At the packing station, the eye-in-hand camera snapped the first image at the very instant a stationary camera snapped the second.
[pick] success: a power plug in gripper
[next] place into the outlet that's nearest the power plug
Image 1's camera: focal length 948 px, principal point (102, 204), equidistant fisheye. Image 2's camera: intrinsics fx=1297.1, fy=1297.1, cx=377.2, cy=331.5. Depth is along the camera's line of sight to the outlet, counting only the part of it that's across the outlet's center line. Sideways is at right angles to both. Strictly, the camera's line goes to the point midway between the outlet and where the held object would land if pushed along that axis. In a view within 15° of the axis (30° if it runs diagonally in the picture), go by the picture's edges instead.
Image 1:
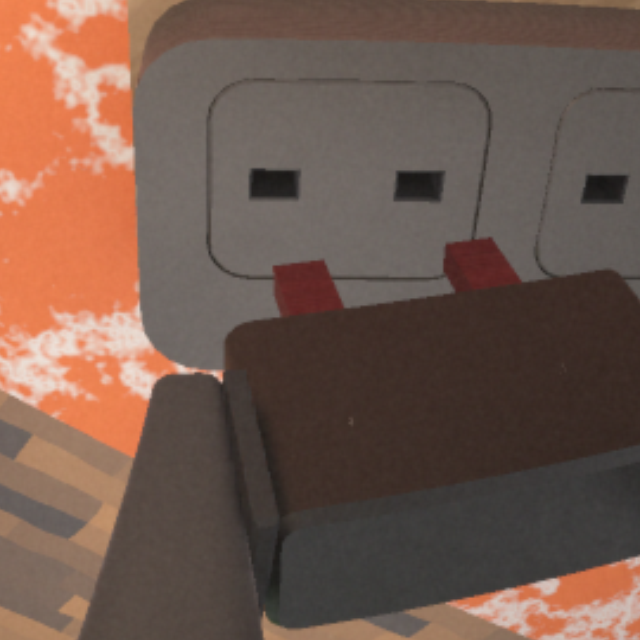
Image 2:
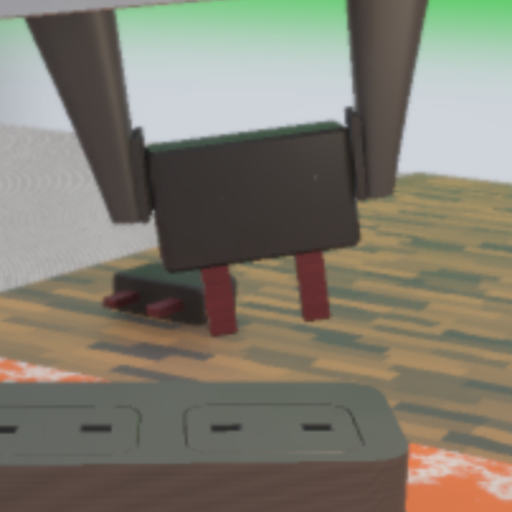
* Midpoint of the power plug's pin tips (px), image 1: (383, 262)
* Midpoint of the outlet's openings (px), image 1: (347, 185)
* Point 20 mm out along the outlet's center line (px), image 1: (364, 258)
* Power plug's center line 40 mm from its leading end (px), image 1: (500, 501)
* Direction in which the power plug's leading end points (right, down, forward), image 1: [-0.04, -0.50, 0.87]
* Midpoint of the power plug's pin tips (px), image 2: (270, 326)
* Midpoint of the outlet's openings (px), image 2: (271, 427)
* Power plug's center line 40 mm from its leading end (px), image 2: (248, 157)
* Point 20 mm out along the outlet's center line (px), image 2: (274, 348)
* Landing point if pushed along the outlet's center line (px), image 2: (267, 432)
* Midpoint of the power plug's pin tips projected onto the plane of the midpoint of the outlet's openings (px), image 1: (358, 164)
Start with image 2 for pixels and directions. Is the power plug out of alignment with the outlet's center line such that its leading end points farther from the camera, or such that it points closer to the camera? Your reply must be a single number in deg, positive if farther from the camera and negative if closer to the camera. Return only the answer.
0
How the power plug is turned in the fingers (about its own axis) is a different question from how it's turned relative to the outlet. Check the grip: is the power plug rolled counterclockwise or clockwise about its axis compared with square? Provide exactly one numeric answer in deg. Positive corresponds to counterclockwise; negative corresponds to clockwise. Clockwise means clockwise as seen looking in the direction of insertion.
+6
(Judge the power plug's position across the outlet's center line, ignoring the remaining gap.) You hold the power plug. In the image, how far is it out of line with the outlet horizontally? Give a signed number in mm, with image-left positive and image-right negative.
+1.0 mm
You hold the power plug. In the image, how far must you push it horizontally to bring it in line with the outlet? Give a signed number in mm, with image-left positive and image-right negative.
-1.0 mm
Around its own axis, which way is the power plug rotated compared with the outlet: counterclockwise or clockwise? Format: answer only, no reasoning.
Counterclockwise
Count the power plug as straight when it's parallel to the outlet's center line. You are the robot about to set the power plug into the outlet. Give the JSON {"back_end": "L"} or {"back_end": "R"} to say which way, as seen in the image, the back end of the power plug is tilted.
{"back_end": "L"}
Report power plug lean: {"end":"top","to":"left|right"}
{"end":"top","to":"left"}
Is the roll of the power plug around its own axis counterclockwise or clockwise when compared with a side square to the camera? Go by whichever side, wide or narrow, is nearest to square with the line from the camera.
Counterclockwise
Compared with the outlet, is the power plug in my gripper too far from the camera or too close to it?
It's too close to the camera.
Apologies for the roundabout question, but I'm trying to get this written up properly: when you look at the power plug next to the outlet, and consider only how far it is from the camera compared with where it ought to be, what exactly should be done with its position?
Move it farther from the camera
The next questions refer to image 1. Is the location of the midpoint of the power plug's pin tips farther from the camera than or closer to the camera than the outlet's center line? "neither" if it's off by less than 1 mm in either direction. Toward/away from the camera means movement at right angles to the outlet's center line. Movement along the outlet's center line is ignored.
Closer
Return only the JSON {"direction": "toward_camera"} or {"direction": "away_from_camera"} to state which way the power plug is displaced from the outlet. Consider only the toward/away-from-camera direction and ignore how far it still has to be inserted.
{"direction": "toward_camera"}
